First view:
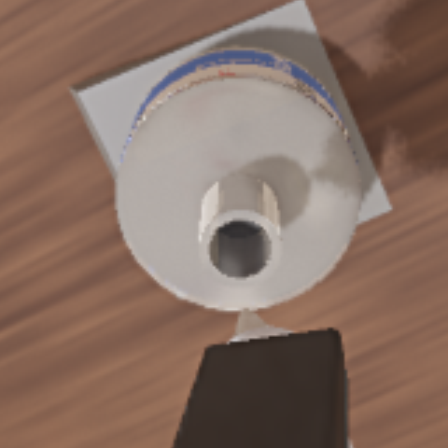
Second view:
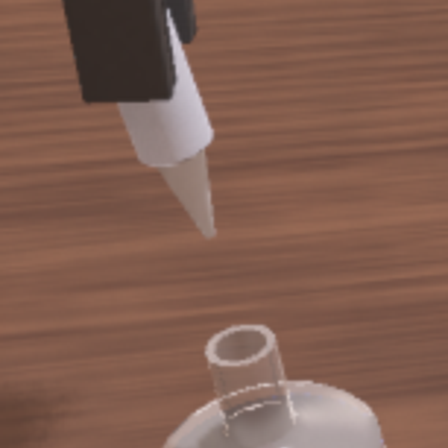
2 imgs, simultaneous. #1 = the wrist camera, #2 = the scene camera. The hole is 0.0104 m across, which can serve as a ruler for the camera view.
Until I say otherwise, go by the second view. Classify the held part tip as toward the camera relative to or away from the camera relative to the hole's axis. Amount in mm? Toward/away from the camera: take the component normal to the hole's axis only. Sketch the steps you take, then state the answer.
The second view: leading end at [210, 235], hole at [240, 345]
The first view: leading end at [246, 314], hole at [240, 249]
Let g be the gap along the axis, d the offset away from the second view's camera, and s the offset to the right in the second view
s ≈ -0.5 mm
In the second view it looks 21.1 mm out along the axis: 0.83 g + 0.55 d = 21.1
In the first view it looks 9.4 mm out along the axis: 0.36 g + 0.84 d + 0.41 s = 9.4
Solving: g = 24.9 mm, d = 0.8 mm
Final answer: away, 0.8 mm
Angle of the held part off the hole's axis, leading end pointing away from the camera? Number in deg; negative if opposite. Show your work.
Leading end at [210, 235]
20 mm back along its center line: [174, 143]
If it were straight, that would be at [186, 141]
The difference has a component of 2.3 px away from the camera
At about 2.51 px/mm, that's 2.3 / 2.51 = 0.9 mm
Its back end leans asin(0.9 / 20) = 3° that way, so its leading end points toward the camera
Final answer: -3
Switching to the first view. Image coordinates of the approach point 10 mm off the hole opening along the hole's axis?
[240, 272]
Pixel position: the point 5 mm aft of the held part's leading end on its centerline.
[250, 329]
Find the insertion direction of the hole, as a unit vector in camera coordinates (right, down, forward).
[-0.09, -0.25, 0.96]
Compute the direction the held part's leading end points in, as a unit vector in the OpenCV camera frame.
[-0.20, -0.24, 0.95]
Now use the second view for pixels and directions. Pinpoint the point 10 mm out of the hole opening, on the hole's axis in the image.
[229, 302]
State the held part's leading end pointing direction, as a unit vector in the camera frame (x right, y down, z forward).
[0.27, 0.83, 0.49]
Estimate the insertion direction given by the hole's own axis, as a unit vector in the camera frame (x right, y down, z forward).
[0.16, 0.84, 0.52]
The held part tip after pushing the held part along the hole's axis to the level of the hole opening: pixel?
[237, 343]
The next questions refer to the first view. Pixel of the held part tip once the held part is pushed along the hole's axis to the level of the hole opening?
[245, 251]
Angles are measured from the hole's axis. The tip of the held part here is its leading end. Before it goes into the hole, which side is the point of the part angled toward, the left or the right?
It's angled toward the left.
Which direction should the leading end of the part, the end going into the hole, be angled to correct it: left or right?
right
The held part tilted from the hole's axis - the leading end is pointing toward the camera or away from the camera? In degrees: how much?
0°
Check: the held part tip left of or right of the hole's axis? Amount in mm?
right, 0.8 mm
